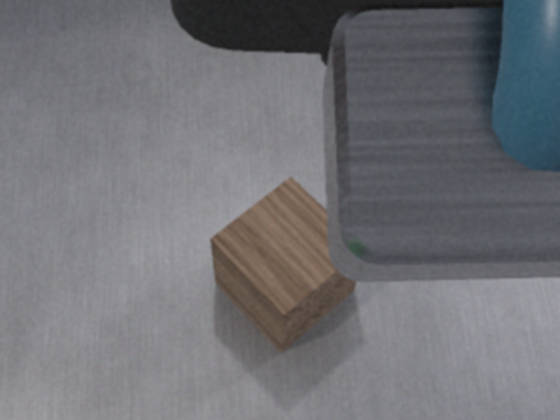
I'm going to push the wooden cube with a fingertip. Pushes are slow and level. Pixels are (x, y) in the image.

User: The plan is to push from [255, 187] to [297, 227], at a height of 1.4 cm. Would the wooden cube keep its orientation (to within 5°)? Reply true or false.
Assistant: false
